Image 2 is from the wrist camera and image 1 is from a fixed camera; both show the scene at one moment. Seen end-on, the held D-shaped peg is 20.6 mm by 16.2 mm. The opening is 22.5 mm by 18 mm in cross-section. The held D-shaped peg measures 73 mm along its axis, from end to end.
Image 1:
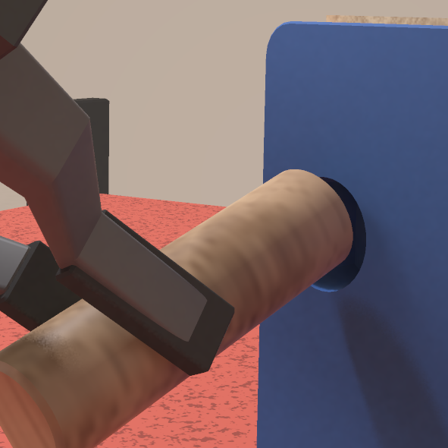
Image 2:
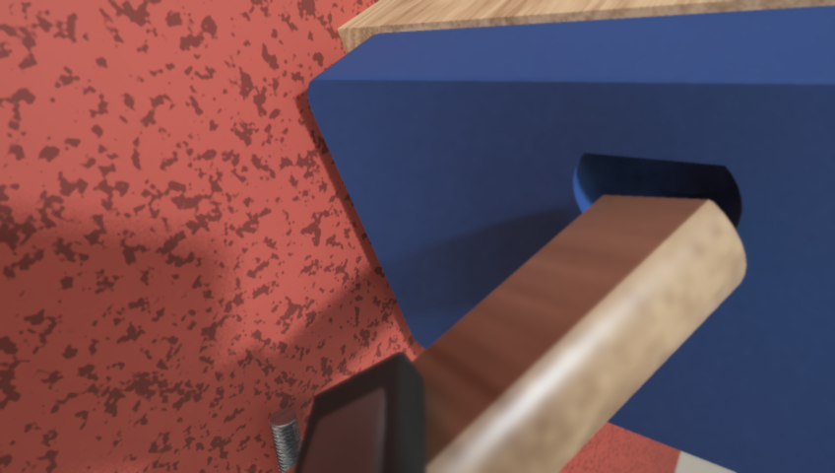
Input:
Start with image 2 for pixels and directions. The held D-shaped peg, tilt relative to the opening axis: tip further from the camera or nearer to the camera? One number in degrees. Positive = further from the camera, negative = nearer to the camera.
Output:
-11
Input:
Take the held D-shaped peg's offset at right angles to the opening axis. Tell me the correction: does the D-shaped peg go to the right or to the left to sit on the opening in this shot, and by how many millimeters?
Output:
To the left, 4.2 millimeters
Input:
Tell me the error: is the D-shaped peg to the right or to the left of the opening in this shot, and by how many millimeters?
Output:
To the right, 4.2 millimeters
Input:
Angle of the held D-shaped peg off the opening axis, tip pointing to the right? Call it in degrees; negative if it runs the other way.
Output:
17
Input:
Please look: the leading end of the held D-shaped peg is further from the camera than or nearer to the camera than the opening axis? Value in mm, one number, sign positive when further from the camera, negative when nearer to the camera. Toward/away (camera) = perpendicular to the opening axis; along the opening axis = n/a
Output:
-0.4
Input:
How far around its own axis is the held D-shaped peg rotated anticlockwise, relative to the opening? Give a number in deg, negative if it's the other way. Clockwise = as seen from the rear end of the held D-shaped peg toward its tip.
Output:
22
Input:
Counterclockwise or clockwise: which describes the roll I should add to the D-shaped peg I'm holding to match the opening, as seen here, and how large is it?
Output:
Clockwise, 22°.
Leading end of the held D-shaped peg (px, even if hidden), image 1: [312, 216]
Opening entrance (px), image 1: [323, 234]
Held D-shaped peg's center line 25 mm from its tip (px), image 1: [225, 276]
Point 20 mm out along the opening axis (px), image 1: [247, 245]
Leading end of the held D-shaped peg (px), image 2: [672, 228]
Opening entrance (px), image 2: [650, 199]
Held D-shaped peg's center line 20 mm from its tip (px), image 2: [569, 325]
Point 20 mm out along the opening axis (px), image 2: [597, 299]
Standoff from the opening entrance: 4.3 mm
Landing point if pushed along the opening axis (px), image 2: [681, 209]
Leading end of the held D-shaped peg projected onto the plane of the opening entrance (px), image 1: [328, 214]
